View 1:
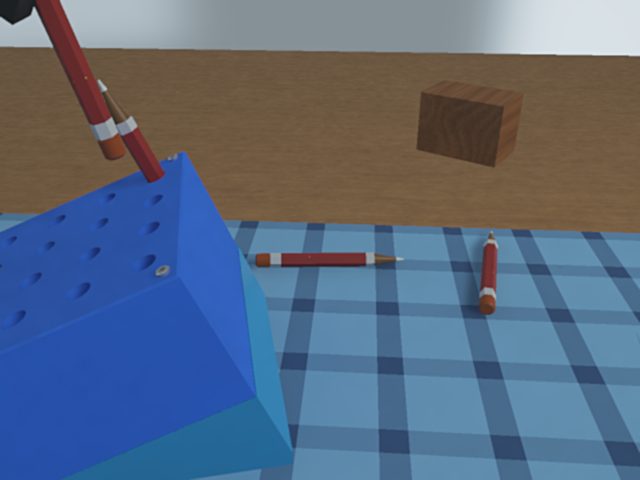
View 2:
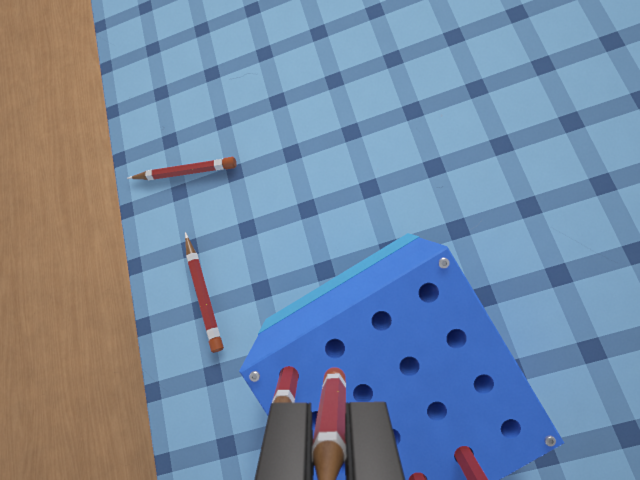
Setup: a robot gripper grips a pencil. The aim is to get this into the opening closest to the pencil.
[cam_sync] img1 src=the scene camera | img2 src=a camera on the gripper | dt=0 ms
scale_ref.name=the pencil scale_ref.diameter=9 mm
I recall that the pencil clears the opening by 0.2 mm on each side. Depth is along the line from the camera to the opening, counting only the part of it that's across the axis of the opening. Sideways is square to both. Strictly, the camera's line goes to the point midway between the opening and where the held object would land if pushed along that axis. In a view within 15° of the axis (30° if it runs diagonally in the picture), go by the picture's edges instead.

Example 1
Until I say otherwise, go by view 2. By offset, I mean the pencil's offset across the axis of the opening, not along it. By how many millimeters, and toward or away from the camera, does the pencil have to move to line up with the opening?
5 mm toward the camera.
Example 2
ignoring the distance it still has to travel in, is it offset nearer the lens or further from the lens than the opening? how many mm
further from the lens, 5 mm
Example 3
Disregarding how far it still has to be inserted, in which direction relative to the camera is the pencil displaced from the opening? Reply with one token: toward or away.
away
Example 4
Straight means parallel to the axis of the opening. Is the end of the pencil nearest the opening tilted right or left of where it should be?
right
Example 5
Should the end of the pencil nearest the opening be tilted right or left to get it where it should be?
left
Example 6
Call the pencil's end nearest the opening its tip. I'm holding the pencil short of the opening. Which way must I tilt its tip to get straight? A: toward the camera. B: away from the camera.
A
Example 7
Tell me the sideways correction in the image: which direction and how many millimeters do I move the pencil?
Right, 1 mm
